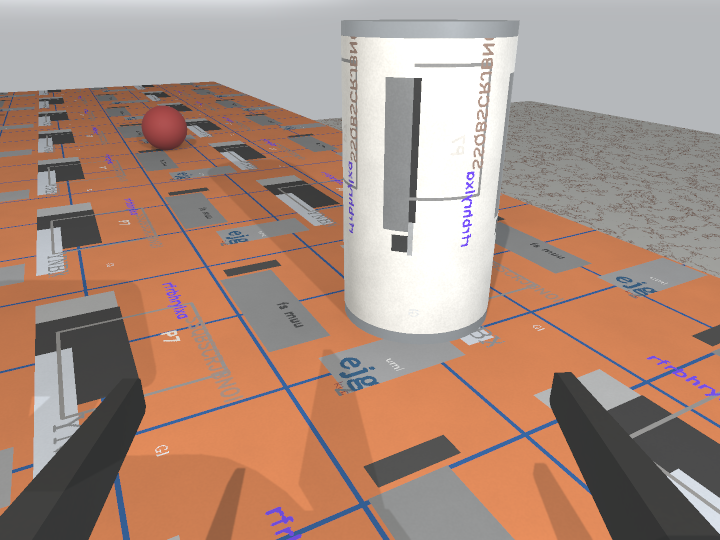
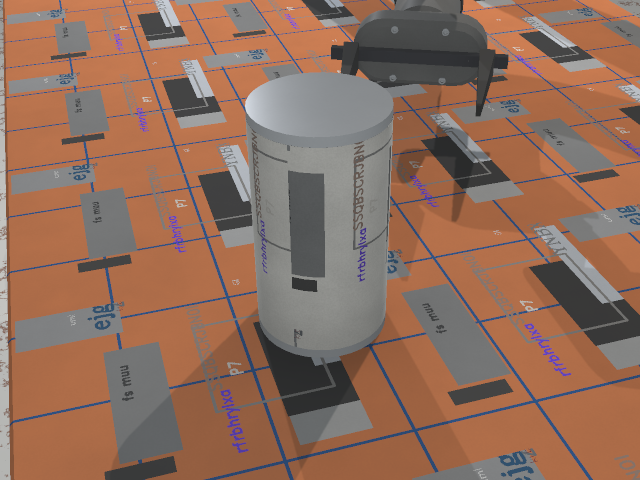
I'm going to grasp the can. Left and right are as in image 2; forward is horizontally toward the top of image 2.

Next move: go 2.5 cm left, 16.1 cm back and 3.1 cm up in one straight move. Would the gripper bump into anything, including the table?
Yes
